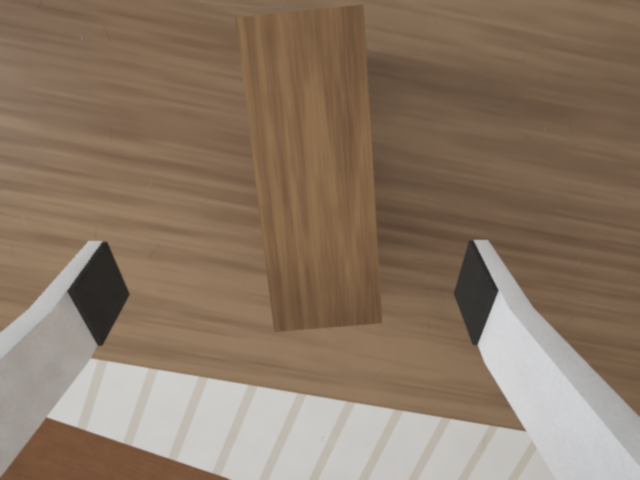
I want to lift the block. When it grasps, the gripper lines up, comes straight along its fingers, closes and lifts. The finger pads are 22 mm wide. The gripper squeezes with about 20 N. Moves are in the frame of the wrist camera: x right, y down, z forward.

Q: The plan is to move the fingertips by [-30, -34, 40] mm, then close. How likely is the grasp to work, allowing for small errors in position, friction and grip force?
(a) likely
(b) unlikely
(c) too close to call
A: b

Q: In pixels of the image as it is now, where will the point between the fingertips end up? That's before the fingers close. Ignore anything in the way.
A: [224, 179]

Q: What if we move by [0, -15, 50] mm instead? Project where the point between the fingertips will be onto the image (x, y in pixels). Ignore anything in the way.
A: [298, 225]

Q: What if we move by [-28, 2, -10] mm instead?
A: [188, 277]
